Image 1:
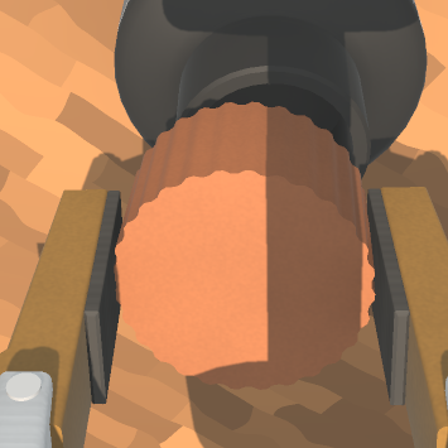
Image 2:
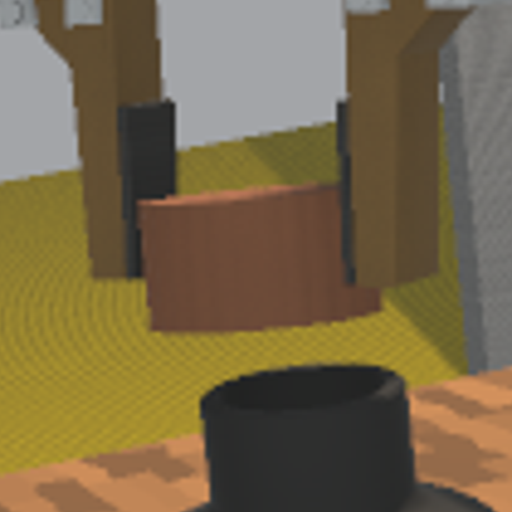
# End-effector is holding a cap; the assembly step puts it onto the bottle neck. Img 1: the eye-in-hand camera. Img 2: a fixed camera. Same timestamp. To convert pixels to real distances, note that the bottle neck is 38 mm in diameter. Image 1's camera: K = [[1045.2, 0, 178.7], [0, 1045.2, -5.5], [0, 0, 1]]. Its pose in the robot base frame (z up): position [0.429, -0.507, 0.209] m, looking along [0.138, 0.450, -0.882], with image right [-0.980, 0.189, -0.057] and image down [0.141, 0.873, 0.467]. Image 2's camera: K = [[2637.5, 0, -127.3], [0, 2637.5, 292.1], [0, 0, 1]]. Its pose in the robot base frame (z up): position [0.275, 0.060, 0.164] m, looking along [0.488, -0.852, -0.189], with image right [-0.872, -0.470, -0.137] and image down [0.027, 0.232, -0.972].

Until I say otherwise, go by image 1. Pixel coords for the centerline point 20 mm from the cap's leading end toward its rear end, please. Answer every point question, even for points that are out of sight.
(242, 272)
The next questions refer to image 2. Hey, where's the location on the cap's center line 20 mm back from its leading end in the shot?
(256, 210)
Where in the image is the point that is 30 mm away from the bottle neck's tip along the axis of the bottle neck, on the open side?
(284, 229)
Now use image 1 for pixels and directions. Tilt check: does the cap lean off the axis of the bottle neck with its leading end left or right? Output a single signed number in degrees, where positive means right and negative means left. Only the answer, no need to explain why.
2.5
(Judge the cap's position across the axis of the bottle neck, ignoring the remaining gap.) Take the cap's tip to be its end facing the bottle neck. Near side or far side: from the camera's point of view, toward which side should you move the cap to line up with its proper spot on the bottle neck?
Near side
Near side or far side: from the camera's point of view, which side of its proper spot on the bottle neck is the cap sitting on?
Far side
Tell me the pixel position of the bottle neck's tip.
(271, 151)
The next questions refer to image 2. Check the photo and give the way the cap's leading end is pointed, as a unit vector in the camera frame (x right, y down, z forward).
[0.10, 0.99, 0.07]
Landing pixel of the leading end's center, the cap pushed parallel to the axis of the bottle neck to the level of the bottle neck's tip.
(274, 390)
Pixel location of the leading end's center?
(266, 319)
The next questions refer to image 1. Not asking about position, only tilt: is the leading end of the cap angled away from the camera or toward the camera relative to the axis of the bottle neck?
away
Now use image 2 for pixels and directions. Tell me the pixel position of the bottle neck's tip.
(301, 388)
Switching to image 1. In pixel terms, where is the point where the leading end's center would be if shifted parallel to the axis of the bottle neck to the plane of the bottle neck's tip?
(248, 161)
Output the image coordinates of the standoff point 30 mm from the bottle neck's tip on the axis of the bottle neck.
(275, 259)
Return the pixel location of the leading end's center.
(248, 206)
